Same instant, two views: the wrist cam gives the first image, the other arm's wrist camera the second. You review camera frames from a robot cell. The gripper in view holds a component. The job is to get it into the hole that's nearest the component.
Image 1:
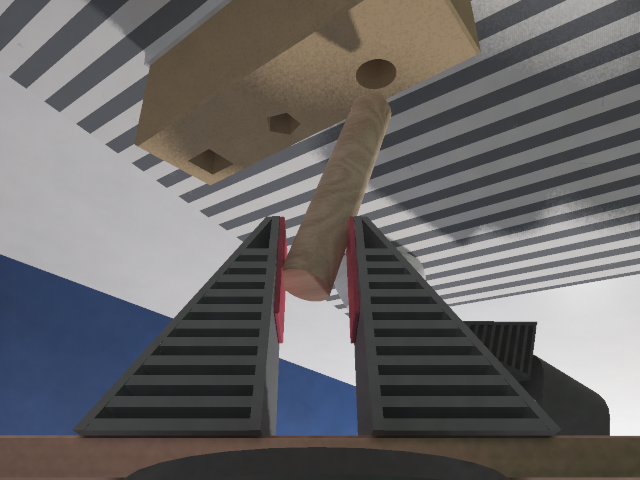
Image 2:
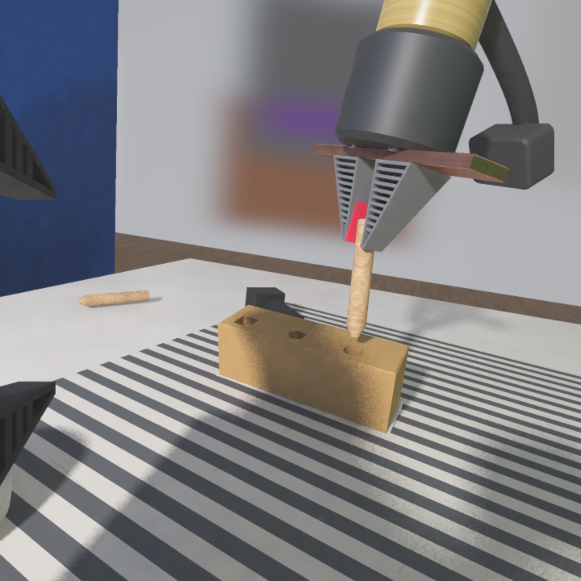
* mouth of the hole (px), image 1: [376, 74]
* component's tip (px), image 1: [376, 97]
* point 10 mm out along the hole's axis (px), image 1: [378, 101]
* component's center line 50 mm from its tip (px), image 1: [326, 228]
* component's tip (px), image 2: [354, 336]
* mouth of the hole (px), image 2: [353, 350]
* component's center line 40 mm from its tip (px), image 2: [362, 266]
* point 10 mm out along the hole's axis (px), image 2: [355, 334]
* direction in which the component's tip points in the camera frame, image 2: [-0.11, 0.99, 0.00]
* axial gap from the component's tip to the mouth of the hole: 9 mm
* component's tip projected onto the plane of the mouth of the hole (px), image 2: [353, 350]
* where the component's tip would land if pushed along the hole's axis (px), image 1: [375, 74]
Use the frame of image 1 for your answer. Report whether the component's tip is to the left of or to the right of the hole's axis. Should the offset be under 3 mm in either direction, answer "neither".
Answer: neither
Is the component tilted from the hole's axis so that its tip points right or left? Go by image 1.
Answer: right
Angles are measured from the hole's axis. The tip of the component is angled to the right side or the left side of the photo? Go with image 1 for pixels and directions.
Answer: It is angled to the right side.
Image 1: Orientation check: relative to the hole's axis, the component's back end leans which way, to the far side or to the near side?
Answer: near side
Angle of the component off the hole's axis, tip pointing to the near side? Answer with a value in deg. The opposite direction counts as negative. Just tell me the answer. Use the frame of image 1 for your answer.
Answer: -16
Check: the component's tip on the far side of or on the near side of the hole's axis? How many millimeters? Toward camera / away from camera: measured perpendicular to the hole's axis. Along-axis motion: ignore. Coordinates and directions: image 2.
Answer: 0 mm
